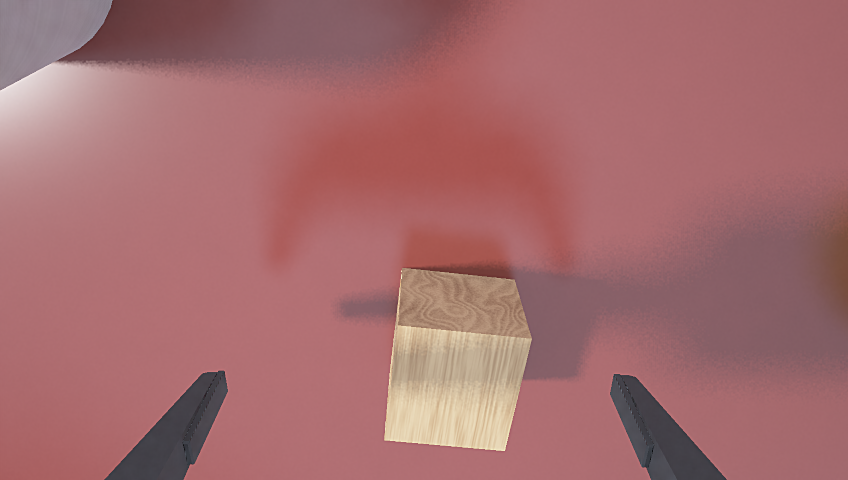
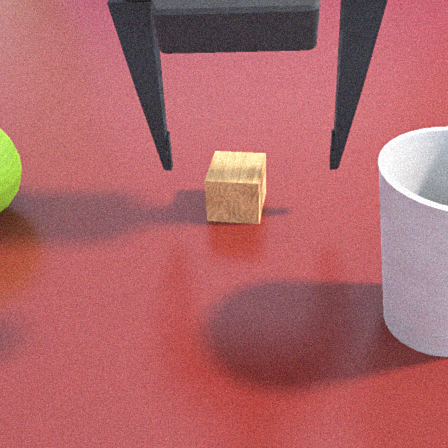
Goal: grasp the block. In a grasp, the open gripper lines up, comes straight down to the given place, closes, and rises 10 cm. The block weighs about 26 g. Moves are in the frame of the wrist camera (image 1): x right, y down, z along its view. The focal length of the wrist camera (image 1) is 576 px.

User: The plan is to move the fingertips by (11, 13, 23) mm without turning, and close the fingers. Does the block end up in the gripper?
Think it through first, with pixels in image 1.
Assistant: Open fingertips: (289, 404) and (623, 407)
Their height above the table: 18 mm
Way in: clear.
The fingers overlap it by 13 mm from their tips.
Width at the pads: 34 mm
Once gripped, the pads press on it head-on.
Weight: about 26 g
Center of mass: (451, 356), 18 mm horizontally from the middle of where it's gripped
The pads can hold that.
Answer: Yes
